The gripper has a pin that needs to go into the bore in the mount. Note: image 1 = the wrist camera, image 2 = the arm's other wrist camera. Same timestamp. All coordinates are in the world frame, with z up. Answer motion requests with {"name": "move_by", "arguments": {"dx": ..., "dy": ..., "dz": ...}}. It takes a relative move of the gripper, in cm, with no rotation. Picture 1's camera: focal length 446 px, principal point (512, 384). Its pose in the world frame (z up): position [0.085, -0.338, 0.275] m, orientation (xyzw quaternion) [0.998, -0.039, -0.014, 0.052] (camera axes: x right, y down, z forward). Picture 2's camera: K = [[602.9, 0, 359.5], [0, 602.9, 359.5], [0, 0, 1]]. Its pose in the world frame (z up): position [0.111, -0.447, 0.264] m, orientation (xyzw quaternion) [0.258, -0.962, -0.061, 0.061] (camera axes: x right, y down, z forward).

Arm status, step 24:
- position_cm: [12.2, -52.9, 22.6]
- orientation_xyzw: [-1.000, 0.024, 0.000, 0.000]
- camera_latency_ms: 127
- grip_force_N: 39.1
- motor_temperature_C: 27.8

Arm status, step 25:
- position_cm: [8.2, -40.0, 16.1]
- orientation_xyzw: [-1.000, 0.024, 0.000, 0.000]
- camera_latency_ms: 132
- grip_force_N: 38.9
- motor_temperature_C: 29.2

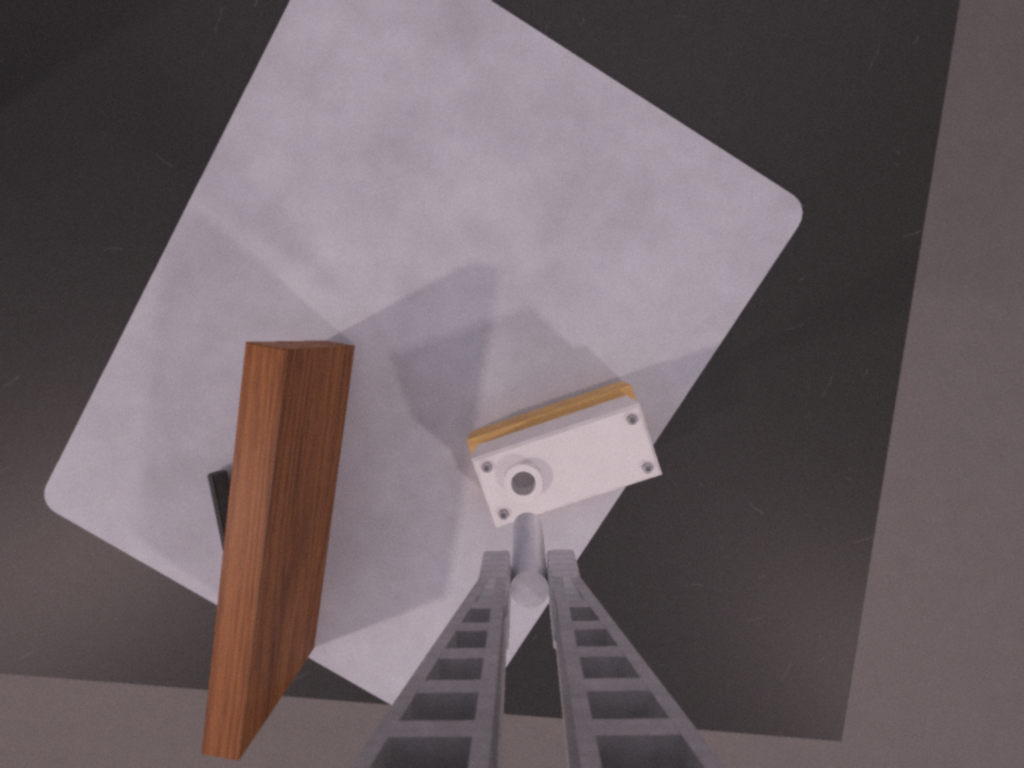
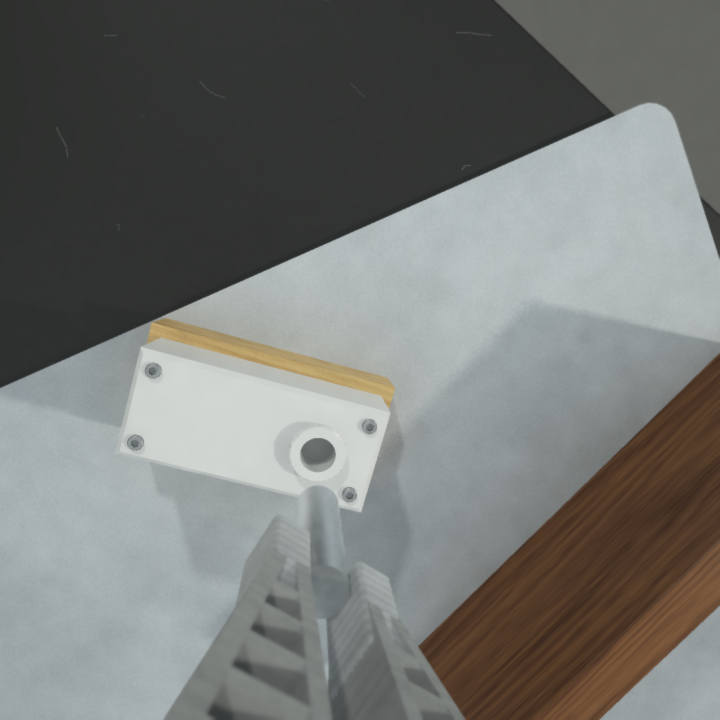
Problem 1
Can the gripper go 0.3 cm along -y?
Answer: {"name": "move_by", "arguments": {"dx": 0.0, "dy": -0.3, "dz": 0.0}}
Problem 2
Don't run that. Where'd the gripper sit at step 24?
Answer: [12.2, -52.9, 22.6]
